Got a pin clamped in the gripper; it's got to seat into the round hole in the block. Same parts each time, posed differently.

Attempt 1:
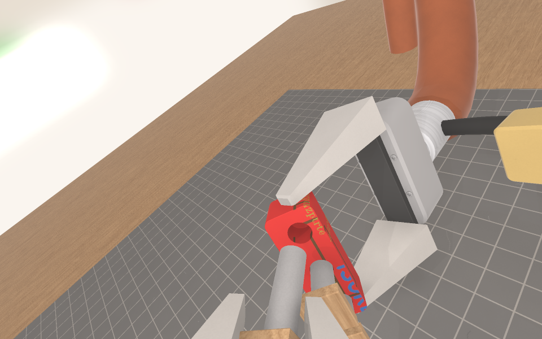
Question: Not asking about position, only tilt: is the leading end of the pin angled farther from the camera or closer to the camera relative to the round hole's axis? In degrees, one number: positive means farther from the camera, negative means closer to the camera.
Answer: -15
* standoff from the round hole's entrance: 19 mm

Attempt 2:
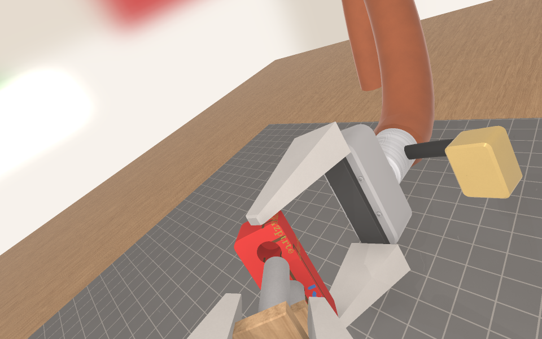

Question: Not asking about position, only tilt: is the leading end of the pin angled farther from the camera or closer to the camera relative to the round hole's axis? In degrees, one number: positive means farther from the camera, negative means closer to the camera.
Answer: -1
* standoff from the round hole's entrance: 12 mm

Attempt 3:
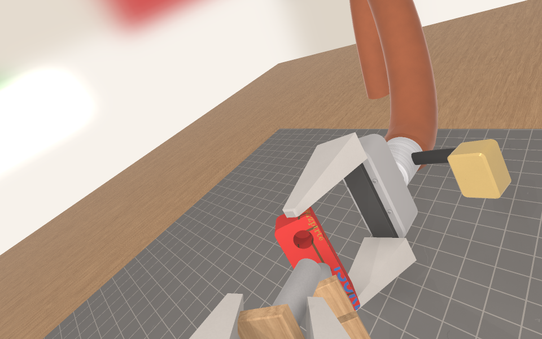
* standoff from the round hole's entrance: 49 mm

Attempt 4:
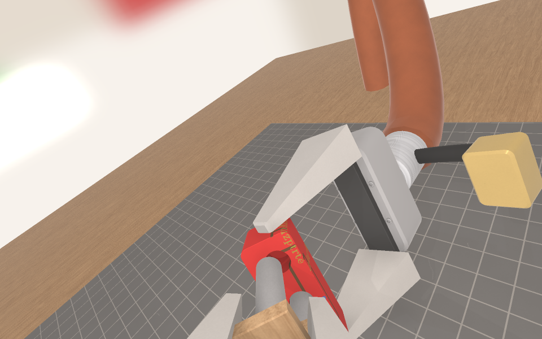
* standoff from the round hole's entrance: 4 mm

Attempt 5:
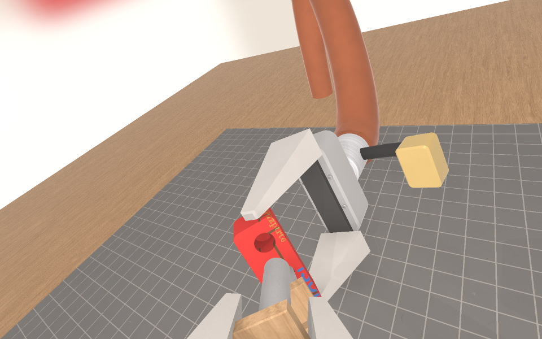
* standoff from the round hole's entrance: 36 mm

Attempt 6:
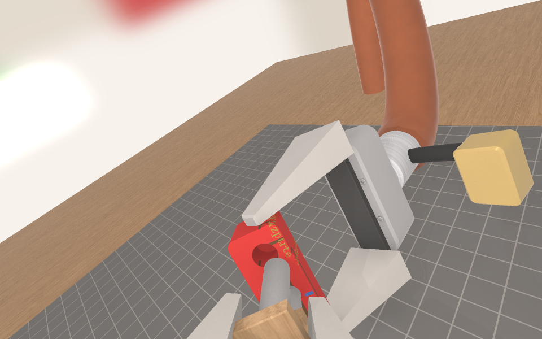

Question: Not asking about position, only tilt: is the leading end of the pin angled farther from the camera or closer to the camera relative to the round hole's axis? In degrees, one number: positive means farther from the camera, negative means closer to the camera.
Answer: 0
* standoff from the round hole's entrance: 3 mm

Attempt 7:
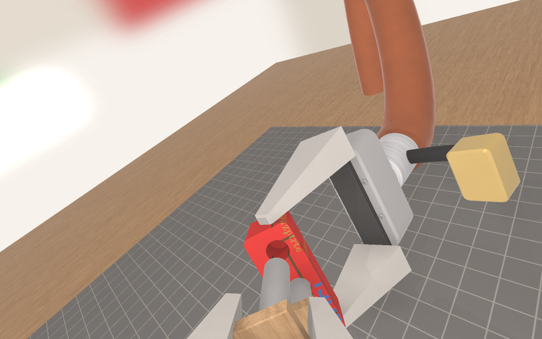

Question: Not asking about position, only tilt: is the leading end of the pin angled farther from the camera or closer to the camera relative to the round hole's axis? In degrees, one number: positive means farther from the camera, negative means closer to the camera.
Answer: 0
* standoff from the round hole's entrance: 19 mm

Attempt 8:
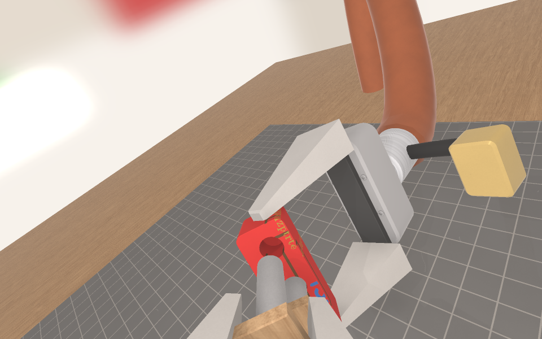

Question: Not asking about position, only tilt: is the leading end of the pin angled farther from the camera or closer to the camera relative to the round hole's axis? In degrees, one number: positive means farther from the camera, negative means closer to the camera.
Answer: -3
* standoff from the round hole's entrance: 12 mm
